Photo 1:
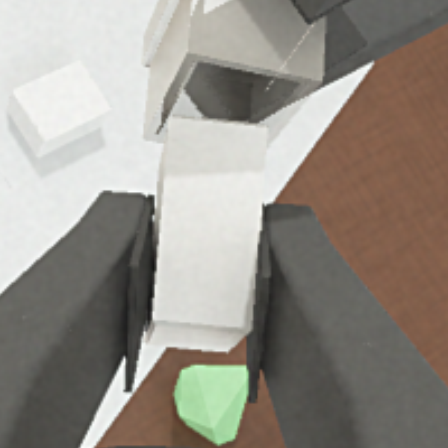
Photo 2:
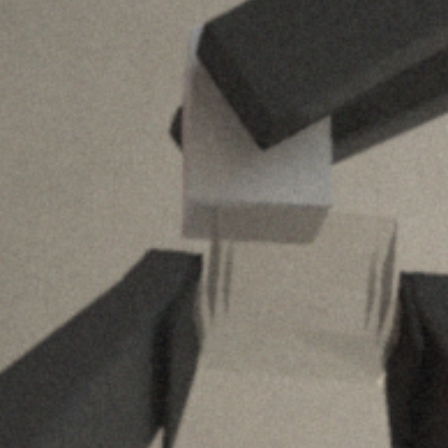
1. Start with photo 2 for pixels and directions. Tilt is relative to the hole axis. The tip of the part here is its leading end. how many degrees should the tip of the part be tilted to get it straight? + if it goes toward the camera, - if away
+2°

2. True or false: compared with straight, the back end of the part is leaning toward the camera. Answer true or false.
true

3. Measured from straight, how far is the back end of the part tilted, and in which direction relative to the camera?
2°, toward the camera

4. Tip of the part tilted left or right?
Right

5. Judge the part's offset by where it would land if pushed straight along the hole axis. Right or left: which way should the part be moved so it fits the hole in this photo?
right
